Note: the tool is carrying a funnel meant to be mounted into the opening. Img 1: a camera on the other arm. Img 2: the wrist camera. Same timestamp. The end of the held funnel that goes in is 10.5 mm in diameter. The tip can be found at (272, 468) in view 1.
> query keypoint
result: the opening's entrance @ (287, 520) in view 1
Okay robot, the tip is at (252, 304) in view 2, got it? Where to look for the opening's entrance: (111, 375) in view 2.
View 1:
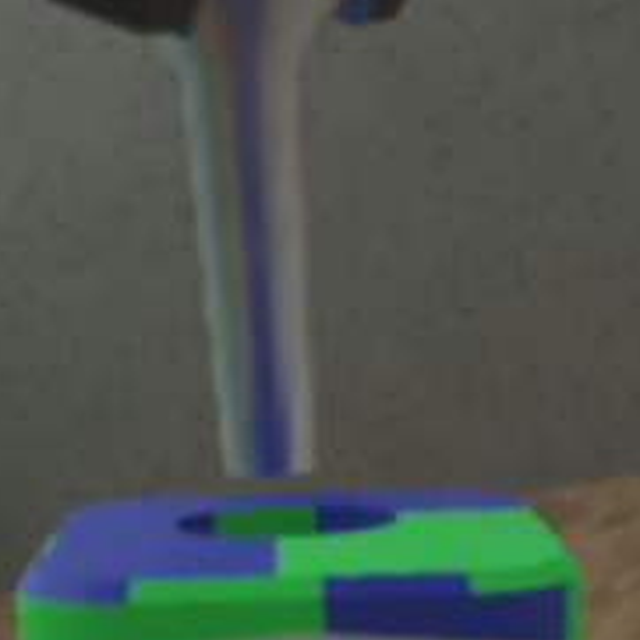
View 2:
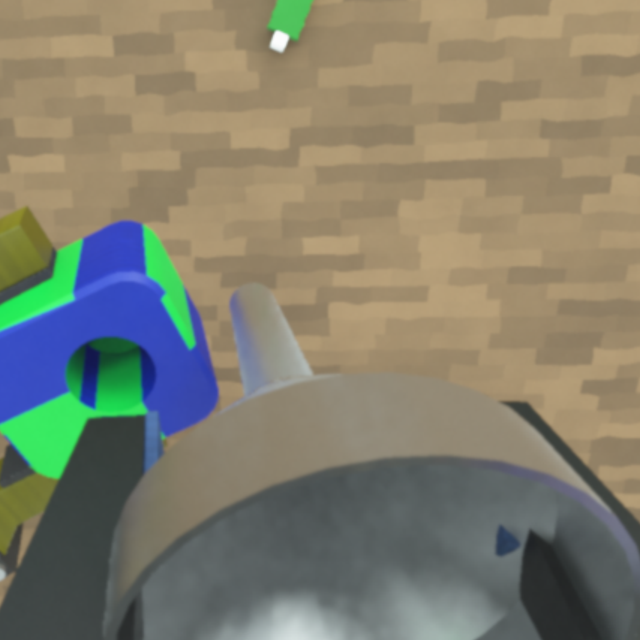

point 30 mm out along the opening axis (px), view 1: (272, 107)
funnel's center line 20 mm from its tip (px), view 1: (255, 239)
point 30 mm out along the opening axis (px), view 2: (106, 483)
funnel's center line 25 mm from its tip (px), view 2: (275, 374)
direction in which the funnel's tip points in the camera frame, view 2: [-0.05, -0.48, 0.88]
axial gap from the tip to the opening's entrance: 0.0004 m
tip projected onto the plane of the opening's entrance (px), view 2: (251, 303)
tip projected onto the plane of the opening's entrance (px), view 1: (272, 473)

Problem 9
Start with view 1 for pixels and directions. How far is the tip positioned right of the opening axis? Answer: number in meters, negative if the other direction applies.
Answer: -0.0011

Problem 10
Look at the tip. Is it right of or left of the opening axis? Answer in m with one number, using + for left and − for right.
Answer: 0.0011

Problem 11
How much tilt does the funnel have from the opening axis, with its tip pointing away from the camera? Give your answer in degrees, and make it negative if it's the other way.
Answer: 2

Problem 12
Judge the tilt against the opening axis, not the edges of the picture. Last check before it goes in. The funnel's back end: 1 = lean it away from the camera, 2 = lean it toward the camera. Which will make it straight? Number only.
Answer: 1

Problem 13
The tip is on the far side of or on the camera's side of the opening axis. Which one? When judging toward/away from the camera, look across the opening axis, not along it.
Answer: far side

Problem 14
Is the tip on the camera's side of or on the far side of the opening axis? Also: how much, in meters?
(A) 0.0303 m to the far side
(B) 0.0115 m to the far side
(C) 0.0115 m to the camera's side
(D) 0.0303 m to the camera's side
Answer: A

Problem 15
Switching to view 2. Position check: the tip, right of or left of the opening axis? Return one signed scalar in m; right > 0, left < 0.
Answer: 0.0284

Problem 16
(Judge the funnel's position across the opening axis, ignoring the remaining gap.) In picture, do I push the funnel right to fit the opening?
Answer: No
